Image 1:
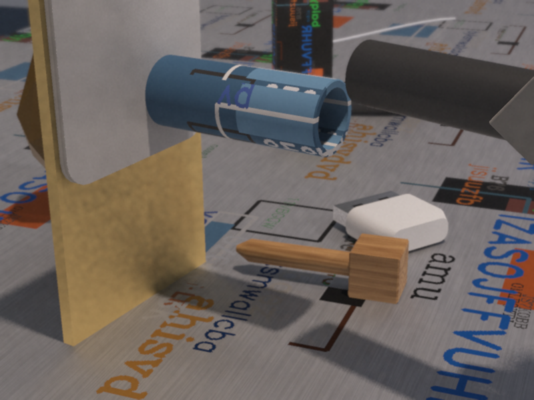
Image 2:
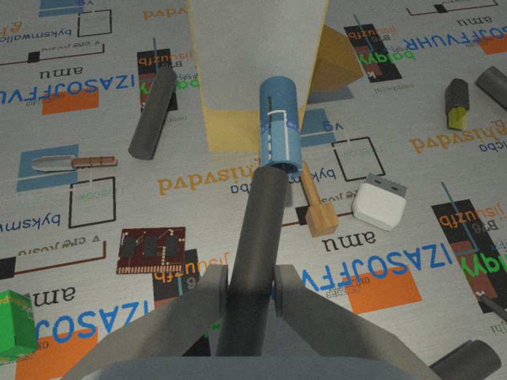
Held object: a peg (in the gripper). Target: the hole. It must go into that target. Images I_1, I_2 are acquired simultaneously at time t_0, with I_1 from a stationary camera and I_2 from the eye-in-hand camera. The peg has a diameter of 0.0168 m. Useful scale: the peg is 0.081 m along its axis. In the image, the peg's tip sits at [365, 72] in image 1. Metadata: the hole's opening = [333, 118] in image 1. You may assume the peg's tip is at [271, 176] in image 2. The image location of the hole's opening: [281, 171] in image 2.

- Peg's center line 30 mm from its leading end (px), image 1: [467, 94]
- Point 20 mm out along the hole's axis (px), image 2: [283, 206]
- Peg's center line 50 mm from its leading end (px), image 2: [251, 282]
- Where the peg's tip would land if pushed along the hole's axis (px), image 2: [270, 153]
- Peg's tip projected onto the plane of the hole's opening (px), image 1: [322, 66]
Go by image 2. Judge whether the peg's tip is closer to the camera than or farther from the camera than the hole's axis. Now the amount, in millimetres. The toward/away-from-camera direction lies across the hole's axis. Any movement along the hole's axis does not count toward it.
Closer, 17.0 mm
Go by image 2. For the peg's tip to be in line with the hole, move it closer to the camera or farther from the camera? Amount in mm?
Farther, 17.0 mm
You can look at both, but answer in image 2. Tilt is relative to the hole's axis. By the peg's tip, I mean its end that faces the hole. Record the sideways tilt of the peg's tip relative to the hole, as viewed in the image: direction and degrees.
Right, 10°
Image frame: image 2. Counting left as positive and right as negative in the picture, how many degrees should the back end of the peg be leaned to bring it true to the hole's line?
-10°
